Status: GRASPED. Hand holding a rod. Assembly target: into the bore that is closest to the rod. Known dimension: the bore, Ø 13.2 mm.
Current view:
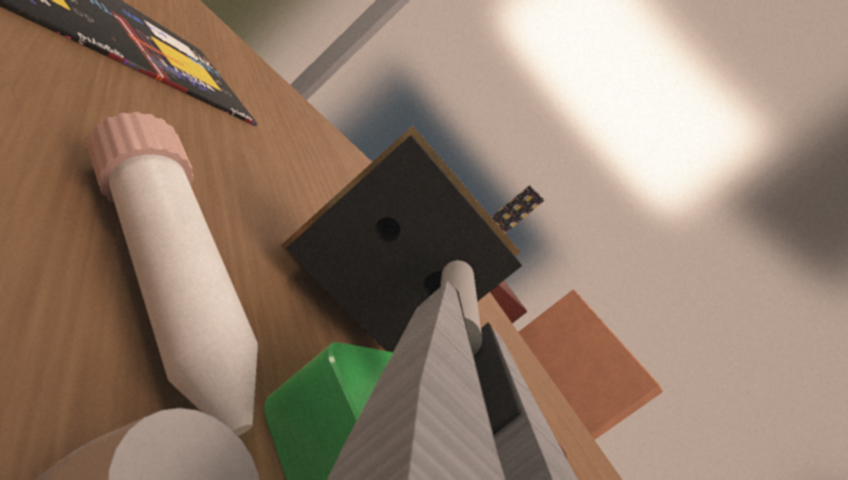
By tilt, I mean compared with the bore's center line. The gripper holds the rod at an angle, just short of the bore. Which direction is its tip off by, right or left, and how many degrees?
Right, 3.9 degrees
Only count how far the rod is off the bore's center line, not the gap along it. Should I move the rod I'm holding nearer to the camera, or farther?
I should move it farther.
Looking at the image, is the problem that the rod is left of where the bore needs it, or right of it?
It's right of it.
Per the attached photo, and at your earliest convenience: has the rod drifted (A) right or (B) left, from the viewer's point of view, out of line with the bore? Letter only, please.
A
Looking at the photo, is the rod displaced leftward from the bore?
No
